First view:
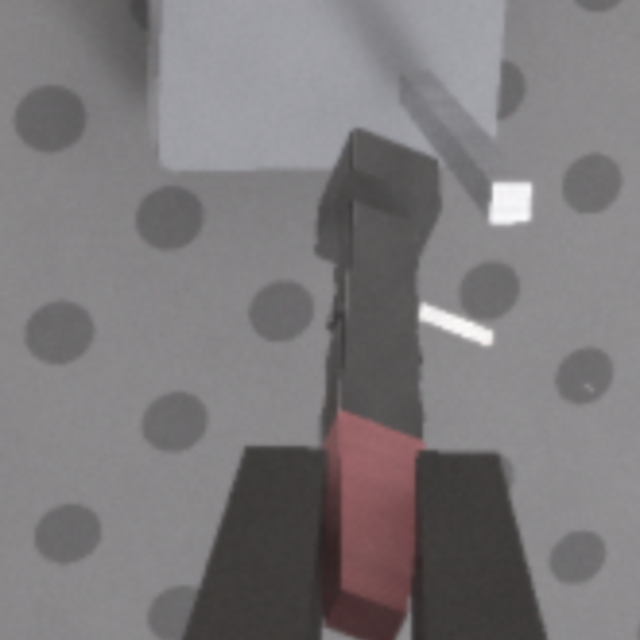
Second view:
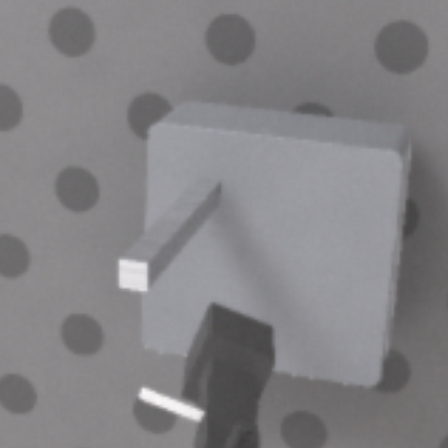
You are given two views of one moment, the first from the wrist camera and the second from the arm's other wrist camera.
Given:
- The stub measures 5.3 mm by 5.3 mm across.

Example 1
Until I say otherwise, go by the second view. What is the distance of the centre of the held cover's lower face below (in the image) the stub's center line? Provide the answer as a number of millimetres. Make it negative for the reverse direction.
7.4
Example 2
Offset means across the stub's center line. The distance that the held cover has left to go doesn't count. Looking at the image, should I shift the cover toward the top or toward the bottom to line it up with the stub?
Shift it toward the top of the image.
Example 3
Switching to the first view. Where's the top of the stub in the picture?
[510, 203]
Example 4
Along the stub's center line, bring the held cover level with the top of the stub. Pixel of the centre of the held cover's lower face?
[366, 161]
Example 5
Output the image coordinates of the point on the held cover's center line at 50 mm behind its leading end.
[372, 408]
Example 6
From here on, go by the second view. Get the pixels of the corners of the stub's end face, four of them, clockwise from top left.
[119, 259], [147, 263], [146, 291], [118, 287]
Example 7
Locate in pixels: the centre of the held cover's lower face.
[229, 343]
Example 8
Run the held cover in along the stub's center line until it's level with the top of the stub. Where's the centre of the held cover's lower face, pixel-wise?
[239, 325]
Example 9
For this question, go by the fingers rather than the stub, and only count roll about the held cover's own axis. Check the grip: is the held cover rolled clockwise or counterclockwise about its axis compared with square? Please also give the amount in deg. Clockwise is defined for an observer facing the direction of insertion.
clockwise, 21.4 deg
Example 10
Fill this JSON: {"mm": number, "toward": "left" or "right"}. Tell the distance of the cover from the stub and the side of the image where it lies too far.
{"mm": 19.5, "toward": "right"}
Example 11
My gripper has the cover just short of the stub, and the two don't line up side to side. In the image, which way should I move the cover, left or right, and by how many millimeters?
Left, 19.5 mm
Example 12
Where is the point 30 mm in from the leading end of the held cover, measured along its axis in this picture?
[226, 431]
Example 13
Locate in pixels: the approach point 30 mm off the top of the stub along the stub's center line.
[67, 348]
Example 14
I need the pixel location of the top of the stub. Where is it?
[133, 275]
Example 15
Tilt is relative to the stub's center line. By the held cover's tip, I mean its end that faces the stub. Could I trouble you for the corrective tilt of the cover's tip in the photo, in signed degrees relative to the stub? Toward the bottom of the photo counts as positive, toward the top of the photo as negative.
-1.7°
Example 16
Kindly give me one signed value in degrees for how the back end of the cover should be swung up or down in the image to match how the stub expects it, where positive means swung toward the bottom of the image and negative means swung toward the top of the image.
+1.7°
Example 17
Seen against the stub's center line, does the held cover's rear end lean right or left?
right
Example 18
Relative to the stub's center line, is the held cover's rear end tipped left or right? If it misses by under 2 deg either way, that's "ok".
right
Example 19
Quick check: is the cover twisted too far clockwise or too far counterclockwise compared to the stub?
clockwise
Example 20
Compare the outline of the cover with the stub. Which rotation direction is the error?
Clockwise
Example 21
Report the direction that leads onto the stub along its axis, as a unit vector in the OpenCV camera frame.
[0.24, -0.25, 0.94]
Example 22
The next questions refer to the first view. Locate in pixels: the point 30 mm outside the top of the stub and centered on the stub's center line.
[593, 304]
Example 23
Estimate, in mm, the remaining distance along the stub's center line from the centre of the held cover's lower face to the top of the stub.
7.3 mm
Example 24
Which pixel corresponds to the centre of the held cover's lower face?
[378, 182]
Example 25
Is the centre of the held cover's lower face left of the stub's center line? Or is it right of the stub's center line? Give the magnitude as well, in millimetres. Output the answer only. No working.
left, 19.5 mm
